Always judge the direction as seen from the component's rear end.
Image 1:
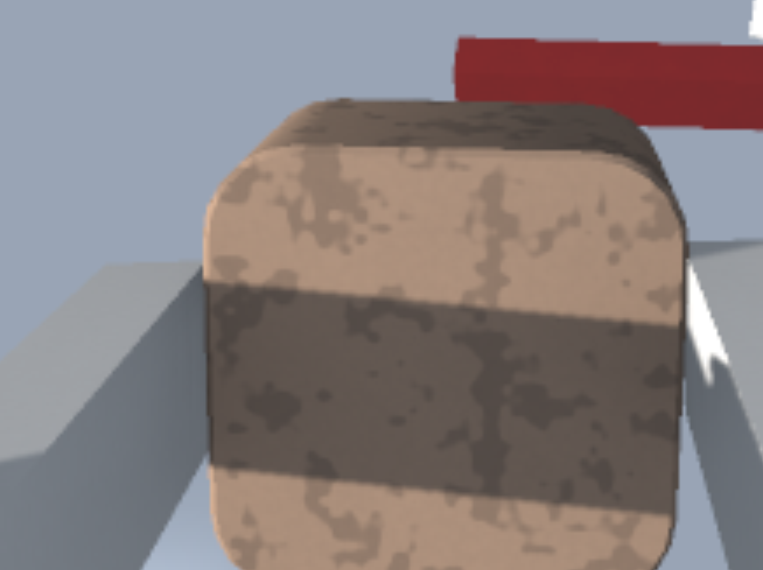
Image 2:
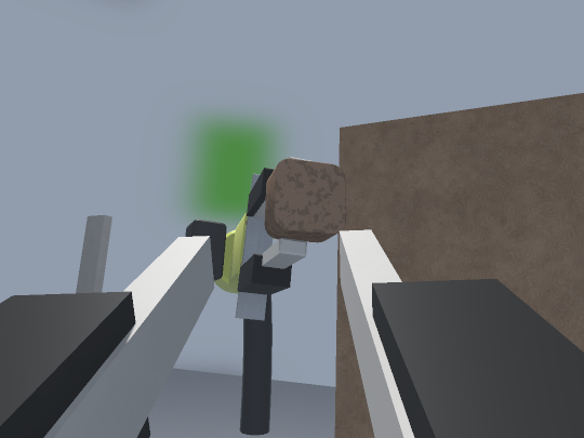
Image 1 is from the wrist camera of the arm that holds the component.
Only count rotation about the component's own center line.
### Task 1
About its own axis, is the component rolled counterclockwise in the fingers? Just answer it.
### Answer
no
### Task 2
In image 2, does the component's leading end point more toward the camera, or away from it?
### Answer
toward
